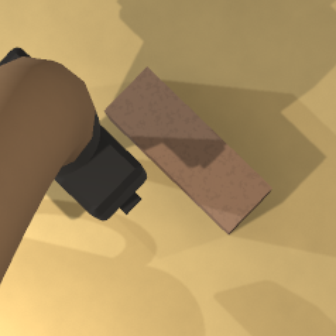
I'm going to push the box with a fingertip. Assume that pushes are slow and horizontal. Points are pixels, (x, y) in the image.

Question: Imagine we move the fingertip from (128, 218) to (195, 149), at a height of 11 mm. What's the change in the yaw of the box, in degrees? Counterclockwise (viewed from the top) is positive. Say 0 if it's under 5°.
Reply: 0
